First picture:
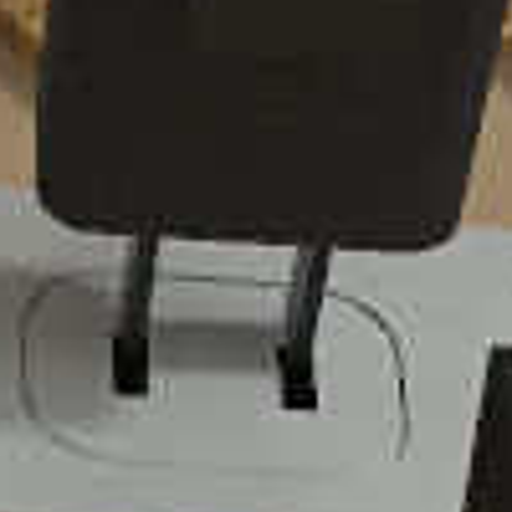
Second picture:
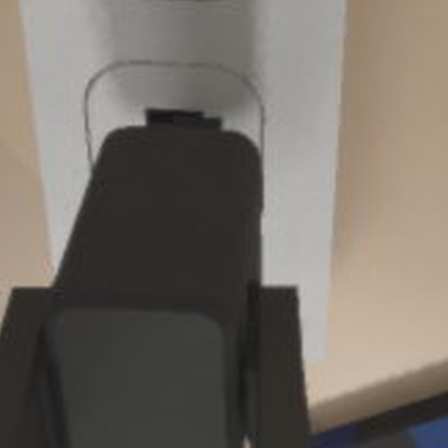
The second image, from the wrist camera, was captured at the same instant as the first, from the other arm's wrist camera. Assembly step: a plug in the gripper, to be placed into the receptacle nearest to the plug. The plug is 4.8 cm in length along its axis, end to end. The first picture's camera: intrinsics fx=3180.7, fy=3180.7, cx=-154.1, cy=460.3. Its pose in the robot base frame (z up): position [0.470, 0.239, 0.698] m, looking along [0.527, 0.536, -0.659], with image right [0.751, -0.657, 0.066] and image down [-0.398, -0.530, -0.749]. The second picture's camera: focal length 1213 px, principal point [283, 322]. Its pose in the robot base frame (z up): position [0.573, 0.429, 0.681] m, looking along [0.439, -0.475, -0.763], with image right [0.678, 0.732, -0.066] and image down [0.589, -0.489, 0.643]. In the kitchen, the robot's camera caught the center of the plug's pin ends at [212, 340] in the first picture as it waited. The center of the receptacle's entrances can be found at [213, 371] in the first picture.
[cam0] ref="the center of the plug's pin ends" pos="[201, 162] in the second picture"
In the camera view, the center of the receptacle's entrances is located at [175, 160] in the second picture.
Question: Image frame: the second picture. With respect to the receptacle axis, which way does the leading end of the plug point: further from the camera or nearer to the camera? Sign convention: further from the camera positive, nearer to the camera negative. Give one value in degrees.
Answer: 1
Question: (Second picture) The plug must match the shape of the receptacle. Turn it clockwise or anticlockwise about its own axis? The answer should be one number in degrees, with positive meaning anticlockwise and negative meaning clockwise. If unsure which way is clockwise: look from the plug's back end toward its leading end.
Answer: -1
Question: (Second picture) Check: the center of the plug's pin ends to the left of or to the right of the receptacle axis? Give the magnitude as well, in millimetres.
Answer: right, 3 mm
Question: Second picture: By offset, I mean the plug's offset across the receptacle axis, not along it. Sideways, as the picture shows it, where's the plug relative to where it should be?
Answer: Too far right
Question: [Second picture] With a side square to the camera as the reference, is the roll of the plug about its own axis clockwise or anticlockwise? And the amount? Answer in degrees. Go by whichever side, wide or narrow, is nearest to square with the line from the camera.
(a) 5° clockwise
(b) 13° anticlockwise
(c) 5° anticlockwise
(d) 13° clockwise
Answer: b
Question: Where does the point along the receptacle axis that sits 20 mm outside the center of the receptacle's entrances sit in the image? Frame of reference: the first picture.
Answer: [253, 156]
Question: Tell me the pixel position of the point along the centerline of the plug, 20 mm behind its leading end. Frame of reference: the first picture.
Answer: [249, 126]
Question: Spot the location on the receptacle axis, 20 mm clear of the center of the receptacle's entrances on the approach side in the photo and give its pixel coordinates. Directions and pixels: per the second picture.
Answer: [153, 250]
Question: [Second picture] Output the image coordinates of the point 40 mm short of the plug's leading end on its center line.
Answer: [157, 362]
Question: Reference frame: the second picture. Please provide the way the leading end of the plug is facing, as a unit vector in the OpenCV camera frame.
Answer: [0.06, -0.64, 0.77]
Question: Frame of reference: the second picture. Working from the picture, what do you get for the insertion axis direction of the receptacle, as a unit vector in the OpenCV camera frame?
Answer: [0.07, -0.64, 0.76]
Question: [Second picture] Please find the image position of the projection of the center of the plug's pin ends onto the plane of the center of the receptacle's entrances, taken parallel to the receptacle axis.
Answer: [201, 162]
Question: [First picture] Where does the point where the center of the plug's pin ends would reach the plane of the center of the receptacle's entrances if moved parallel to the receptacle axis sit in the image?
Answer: [212, 343]
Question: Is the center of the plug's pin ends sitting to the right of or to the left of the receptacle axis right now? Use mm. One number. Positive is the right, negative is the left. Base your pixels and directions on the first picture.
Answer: 0
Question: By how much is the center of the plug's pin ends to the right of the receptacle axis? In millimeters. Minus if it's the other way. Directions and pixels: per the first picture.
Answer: 0
